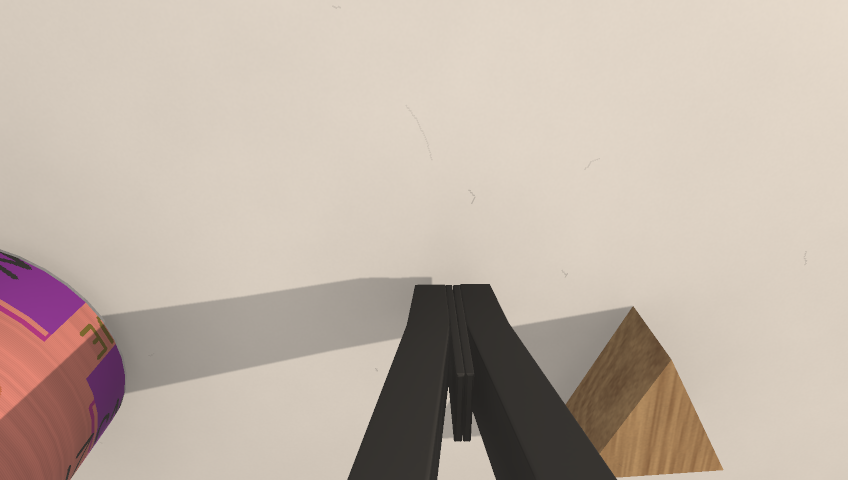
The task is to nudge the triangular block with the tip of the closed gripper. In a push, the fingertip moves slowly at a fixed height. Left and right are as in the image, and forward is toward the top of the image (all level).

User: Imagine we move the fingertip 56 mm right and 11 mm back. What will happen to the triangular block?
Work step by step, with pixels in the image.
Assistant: The push goes from [451, 314] to [650, 345].
In the image, it goes mostly right.
The center of mass is at [639, 407]. Projected to the push's height, it's at [634, 398].
The push's line passes above the center of mass.
Pushing right, above the center of mass, turns it clockwise.
Answer: It slides, and turns clockwise by about 45° (seen from above).
